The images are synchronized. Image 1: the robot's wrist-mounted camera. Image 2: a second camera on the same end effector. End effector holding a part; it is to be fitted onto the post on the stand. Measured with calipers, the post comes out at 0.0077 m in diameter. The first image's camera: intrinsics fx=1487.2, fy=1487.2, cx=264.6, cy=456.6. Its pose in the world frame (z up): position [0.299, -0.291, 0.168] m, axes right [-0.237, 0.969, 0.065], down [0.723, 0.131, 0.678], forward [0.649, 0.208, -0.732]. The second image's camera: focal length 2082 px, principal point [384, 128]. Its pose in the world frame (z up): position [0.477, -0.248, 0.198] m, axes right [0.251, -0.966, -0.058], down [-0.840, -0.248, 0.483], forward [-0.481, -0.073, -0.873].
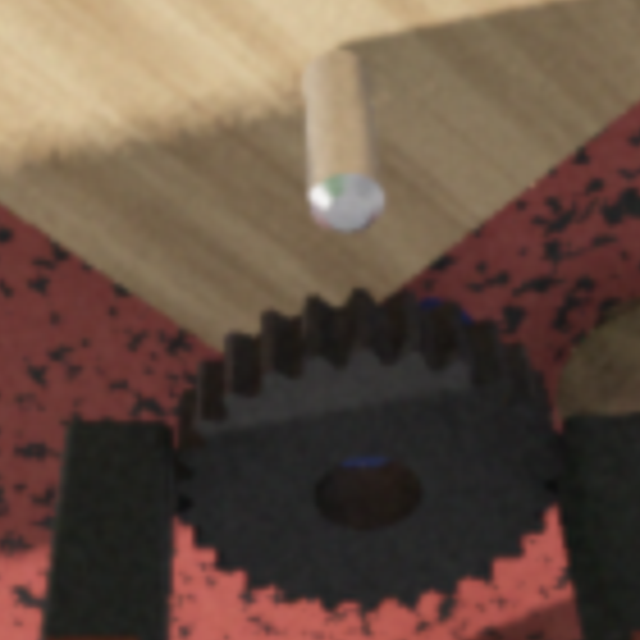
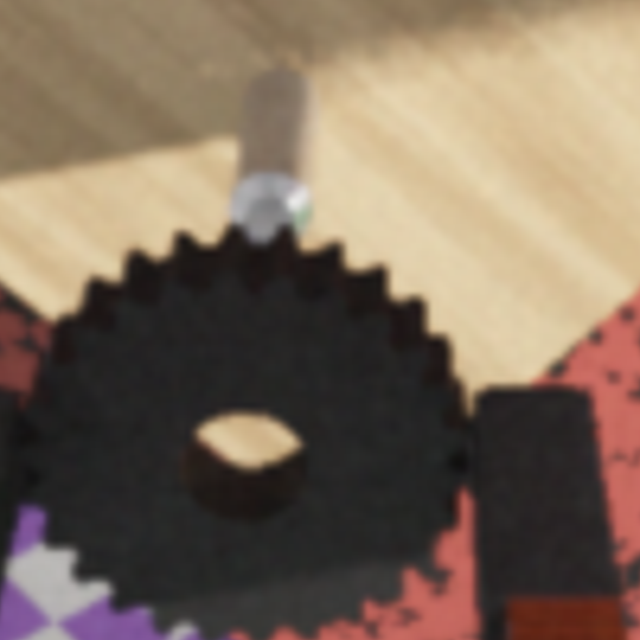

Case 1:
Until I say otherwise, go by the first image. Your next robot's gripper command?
It's lined up and straight, so guide it straight on.

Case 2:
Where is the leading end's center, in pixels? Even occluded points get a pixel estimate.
[363, 431]

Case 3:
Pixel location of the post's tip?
[347, 212]

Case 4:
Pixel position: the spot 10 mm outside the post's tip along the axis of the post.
[352, 274]

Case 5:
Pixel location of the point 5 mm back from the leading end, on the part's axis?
[366, 472]

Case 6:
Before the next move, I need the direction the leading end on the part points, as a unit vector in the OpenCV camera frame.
[-0.01, -0.72, 0.69]

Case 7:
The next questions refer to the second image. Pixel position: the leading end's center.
[250, 412]

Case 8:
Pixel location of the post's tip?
[269, 219]

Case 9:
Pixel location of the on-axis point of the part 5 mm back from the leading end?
[246, 450]

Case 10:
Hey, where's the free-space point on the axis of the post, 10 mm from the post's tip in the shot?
[264, 274]

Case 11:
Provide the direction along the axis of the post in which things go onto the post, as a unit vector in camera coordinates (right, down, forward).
[0.00, -0.43, 0.90]

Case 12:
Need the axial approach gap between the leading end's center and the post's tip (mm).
31.6 mm

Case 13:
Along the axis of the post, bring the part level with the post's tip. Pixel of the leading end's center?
[270, 217]

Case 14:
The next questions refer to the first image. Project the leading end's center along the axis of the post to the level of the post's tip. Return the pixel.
[346, 213]
